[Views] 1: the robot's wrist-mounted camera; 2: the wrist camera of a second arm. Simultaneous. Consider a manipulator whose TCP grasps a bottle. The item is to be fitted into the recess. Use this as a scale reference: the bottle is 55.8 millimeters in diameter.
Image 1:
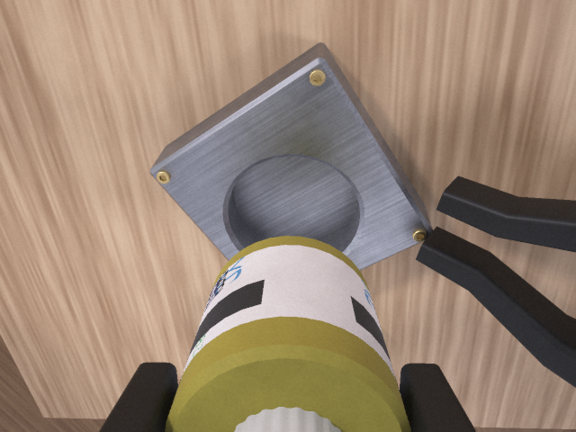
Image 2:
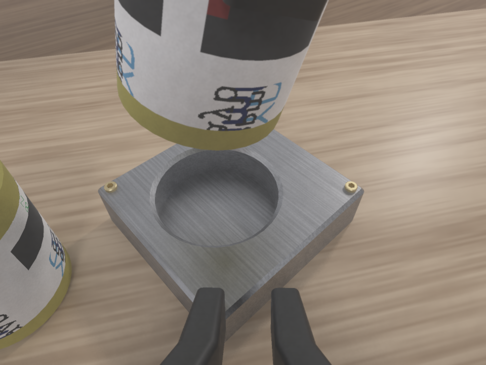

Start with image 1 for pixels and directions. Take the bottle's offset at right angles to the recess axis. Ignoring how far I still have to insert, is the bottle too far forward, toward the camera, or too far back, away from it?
It's too far back.
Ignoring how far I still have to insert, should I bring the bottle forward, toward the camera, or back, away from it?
I should bring it forward.
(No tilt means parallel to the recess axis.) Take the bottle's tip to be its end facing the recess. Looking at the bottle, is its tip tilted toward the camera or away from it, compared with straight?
away
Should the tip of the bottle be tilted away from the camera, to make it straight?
No
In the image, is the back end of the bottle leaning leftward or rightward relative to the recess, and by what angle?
Rightward, 1.8°
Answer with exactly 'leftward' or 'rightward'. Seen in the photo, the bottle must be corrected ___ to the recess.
leftward
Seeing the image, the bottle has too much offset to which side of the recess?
The right
